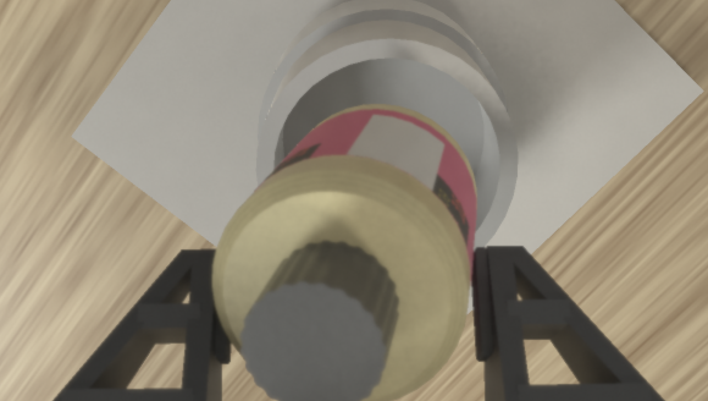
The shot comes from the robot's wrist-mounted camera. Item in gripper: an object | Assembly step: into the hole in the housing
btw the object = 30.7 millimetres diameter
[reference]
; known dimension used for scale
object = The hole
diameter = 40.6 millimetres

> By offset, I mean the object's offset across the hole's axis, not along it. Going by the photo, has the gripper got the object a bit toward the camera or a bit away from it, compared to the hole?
A bit toward the camera, 1.6 mm.
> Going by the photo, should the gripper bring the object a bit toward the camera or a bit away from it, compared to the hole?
A bit away from the camera, 1.6 mm.
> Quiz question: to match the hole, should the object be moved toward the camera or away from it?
Away from it
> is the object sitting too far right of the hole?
no
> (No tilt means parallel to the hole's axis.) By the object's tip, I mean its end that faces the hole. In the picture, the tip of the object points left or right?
right
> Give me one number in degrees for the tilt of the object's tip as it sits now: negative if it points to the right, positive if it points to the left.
-9°
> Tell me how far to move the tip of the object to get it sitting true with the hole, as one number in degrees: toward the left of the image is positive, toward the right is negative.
9°
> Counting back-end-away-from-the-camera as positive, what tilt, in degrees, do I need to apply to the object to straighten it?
3 degrees
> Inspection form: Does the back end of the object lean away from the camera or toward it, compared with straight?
The back end leans 3° toward the camera.
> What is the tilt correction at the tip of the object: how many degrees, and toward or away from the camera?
3° toward the camera
